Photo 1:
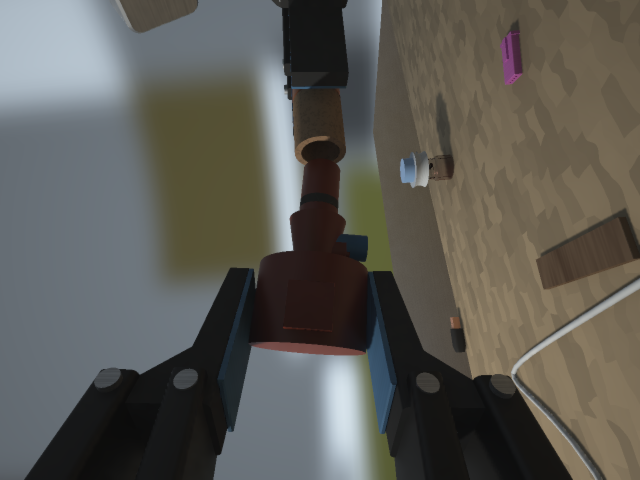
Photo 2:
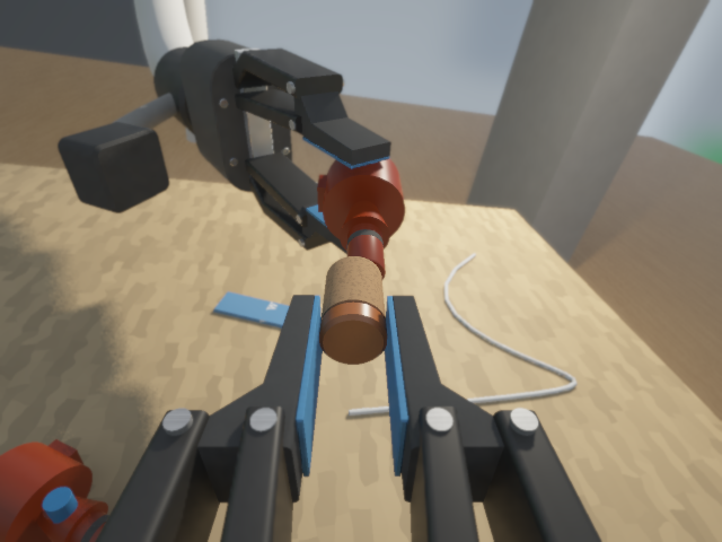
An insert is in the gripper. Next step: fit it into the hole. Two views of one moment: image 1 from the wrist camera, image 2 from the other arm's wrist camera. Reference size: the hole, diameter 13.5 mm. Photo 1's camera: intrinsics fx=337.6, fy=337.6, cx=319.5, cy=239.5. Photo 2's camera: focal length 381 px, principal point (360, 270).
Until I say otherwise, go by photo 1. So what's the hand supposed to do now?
Swing the insert's tail end 8° right, pivoting on its tip. Move the insert 4 mm toward the camera. Then slide it straight in.
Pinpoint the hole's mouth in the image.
(320, 152)
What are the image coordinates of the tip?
(322, 169)
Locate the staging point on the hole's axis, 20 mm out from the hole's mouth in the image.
(324, 202)
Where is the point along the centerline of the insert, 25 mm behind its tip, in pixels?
(316, 231)
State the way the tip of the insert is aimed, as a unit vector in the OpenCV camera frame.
[0.07, -0.92, 0.38]
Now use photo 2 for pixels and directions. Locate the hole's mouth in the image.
(354, 280)
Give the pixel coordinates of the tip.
(366, 274)
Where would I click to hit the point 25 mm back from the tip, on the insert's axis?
(364, 231)
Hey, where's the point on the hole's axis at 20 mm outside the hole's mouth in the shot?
(354, 249)
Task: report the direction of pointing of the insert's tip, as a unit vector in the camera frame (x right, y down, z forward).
[0.01, 0.66, -0.75]
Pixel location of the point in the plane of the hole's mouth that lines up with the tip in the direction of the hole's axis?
(366, 281)
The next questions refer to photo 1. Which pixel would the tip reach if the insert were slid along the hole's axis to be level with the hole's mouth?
(321, 159)
